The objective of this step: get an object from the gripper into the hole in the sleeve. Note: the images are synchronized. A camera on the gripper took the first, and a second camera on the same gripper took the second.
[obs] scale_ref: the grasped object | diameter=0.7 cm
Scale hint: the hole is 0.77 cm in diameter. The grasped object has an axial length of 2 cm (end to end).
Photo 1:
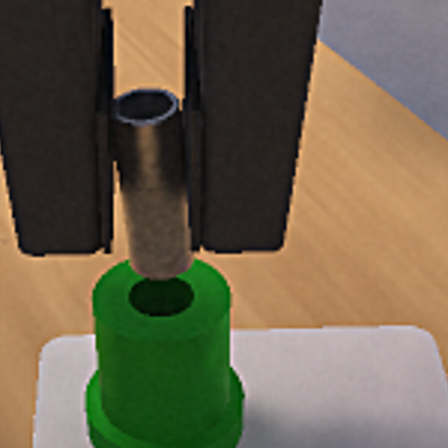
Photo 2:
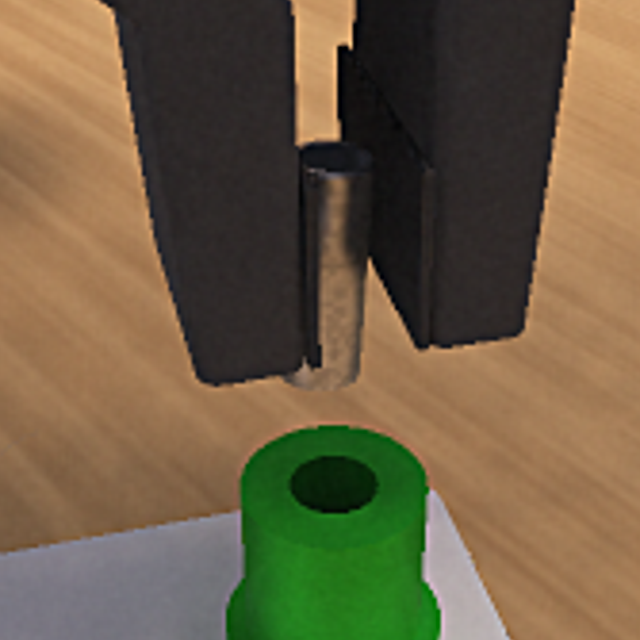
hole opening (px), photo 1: (161, 295)
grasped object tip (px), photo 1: (162, 258)
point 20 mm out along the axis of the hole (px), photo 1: (156, 149)
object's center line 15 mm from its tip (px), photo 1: (148, 143)
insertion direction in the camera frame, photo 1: [0.02, 0.71, 0.70]
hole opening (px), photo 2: (334, 484)
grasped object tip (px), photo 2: (318, 368)
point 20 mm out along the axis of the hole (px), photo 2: (335, 287)
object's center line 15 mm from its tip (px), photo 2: (327, 209)
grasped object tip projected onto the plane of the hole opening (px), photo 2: (318, 451)
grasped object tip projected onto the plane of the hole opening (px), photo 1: (163, 321)

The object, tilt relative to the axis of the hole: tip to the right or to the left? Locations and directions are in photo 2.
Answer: left

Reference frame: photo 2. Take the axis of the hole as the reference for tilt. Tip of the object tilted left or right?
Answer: Left

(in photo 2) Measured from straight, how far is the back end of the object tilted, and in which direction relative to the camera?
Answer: 3°, away from the camera

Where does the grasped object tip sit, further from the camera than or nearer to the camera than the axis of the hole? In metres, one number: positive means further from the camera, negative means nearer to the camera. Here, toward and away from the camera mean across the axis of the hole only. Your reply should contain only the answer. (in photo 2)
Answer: 0.0044
